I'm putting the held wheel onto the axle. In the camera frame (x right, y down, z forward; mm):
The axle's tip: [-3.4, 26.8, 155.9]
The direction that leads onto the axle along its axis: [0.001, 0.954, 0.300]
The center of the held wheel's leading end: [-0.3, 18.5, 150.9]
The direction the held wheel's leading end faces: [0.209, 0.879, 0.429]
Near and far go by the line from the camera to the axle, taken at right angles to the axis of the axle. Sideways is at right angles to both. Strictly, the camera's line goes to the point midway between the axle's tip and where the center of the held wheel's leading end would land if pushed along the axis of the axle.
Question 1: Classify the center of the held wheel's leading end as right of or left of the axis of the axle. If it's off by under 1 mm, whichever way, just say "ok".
Right

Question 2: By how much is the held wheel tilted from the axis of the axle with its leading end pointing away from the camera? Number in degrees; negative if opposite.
+8

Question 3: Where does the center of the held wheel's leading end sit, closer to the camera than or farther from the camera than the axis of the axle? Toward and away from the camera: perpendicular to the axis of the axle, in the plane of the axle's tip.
Closer

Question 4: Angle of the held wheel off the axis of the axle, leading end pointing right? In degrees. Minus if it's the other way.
+12
